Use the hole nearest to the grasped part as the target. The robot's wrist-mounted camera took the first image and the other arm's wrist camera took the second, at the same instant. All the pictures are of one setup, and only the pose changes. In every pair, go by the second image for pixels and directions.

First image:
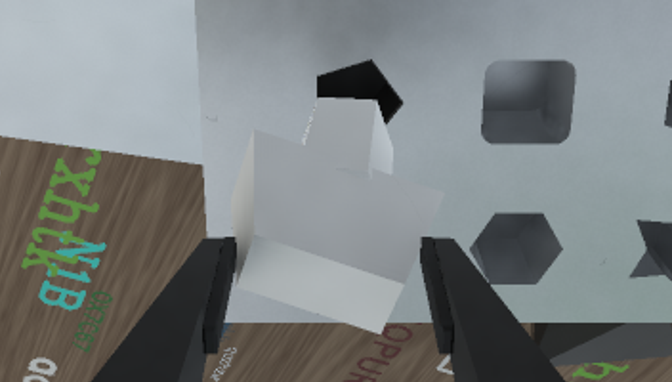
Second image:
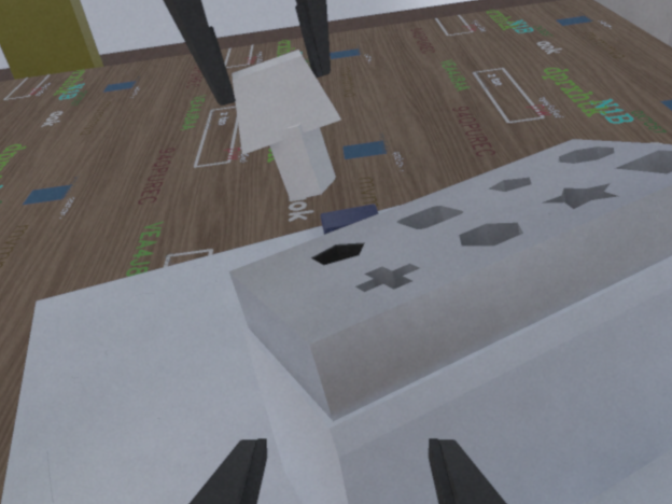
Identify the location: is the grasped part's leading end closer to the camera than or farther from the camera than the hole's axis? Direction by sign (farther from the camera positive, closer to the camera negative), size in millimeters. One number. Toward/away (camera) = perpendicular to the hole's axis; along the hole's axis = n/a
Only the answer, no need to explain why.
2.5
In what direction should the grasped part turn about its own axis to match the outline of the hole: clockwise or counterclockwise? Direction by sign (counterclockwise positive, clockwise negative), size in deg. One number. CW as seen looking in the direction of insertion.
18
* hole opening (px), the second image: [338, 253]

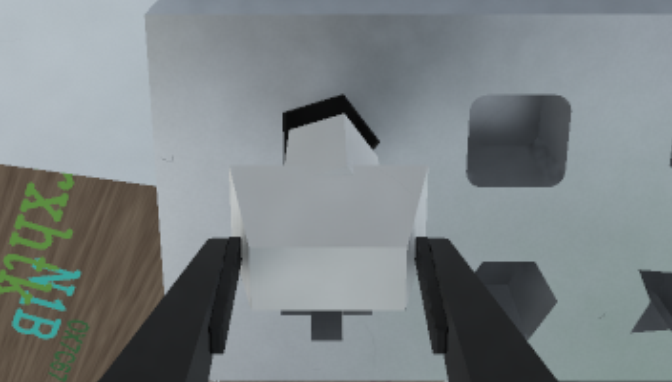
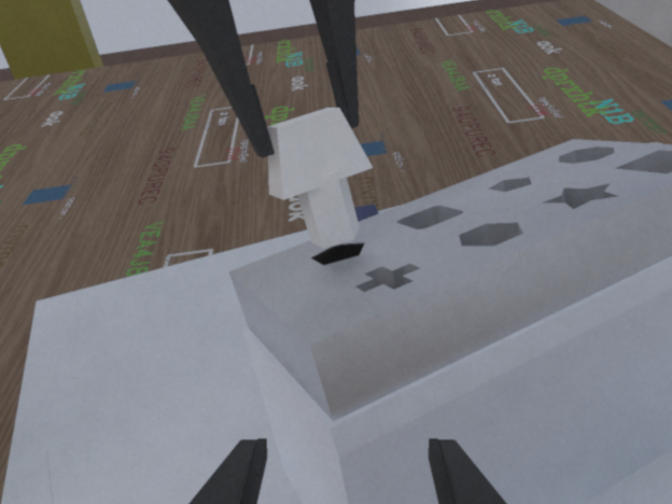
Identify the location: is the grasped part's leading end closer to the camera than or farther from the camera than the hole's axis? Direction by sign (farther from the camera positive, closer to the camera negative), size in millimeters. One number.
-0.1
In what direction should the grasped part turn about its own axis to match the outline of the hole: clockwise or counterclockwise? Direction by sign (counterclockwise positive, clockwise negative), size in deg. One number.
0
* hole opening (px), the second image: [338, 253]

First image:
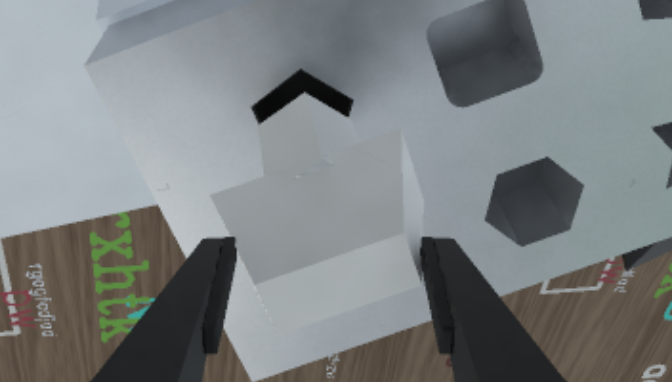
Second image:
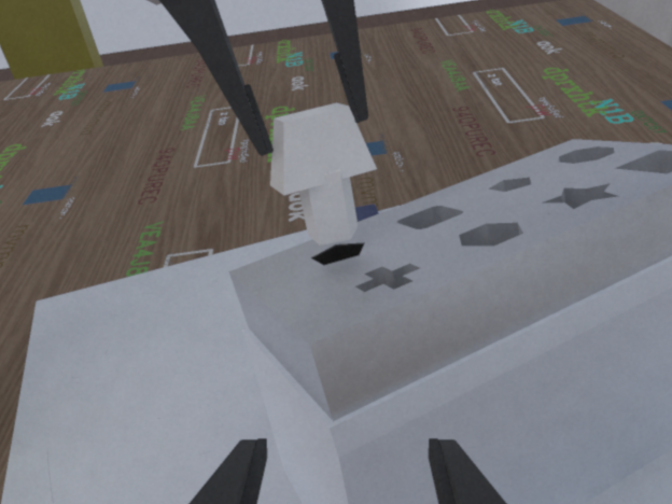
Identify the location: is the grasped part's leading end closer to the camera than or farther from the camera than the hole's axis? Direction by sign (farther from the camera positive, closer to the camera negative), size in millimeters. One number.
0.0
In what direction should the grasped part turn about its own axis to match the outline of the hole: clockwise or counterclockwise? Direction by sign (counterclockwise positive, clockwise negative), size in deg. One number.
3
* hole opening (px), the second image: [338, 253]

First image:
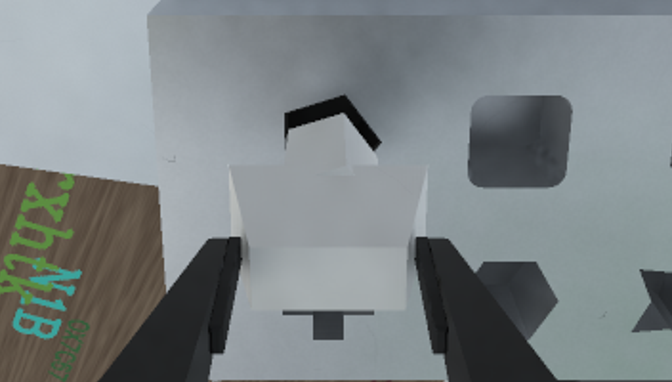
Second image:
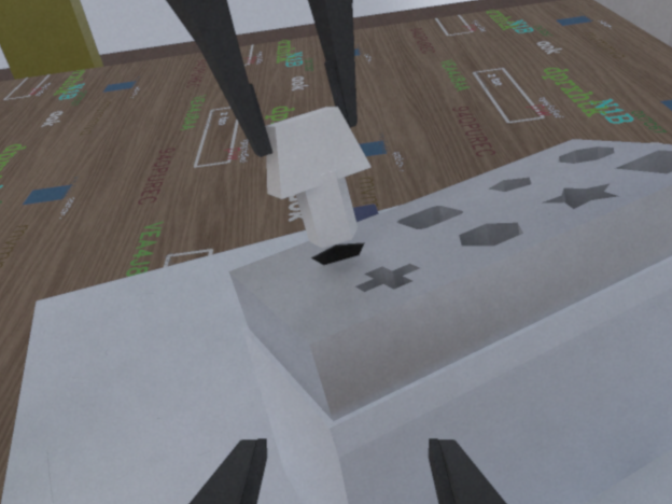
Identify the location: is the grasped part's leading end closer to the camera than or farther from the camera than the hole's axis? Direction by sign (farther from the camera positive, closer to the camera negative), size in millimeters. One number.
0.0
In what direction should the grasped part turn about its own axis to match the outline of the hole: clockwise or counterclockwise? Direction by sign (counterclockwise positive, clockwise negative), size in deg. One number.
0
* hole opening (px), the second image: [338, 253]
